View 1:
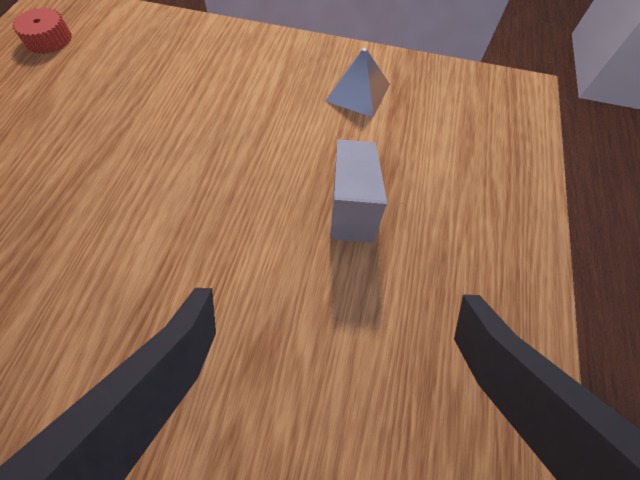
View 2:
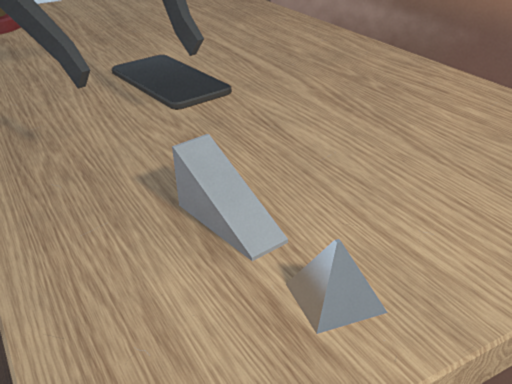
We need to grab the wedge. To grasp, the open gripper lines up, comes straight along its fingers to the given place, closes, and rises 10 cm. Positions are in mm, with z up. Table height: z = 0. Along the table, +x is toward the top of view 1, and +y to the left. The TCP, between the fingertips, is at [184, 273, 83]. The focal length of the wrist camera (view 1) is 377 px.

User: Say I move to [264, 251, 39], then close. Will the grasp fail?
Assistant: No.

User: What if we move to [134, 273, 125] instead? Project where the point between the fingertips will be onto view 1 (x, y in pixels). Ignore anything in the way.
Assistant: [354, 477]

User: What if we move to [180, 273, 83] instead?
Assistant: [337, 324]
